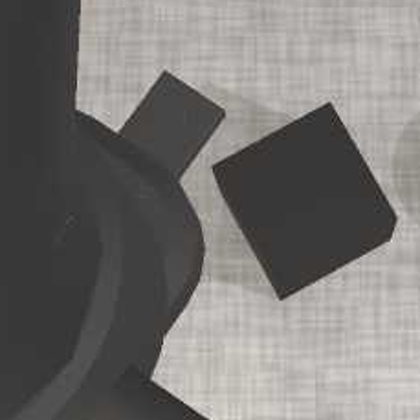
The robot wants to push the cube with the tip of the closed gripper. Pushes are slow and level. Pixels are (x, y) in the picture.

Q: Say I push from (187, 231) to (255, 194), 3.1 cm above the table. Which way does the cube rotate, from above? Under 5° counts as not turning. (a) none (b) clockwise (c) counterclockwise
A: b
